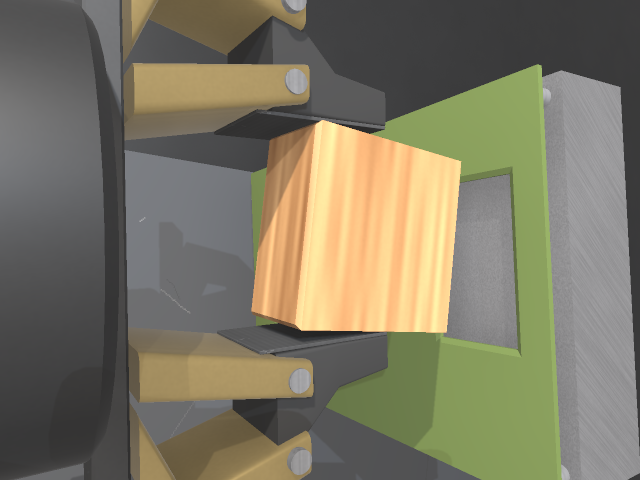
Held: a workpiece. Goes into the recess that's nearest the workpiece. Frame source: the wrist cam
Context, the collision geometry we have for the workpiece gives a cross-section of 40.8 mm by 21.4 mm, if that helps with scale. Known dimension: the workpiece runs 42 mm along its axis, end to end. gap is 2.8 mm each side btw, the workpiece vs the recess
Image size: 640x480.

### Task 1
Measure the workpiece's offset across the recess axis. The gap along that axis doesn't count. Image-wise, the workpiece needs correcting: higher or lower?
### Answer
Lower
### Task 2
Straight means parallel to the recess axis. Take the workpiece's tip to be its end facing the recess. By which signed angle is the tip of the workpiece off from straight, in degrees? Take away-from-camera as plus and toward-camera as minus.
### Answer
+2°
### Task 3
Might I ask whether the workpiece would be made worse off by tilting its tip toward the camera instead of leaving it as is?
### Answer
No
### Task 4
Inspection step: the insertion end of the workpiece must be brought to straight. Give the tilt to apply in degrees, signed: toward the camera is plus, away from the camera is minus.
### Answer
2°
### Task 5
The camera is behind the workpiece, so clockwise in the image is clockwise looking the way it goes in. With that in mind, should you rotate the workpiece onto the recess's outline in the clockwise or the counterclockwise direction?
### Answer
Rotate it in the counterclockwise direction.
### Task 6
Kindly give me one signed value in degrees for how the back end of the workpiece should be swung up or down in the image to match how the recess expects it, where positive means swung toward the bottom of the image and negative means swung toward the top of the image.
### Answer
+8°
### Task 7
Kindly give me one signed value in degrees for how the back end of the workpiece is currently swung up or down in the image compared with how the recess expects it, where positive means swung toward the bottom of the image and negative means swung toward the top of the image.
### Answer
-8°
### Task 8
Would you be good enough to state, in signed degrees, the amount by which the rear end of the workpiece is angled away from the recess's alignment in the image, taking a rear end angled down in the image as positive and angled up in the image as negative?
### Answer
-8°
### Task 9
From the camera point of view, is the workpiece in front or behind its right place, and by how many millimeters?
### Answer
In front, 3.7 mm
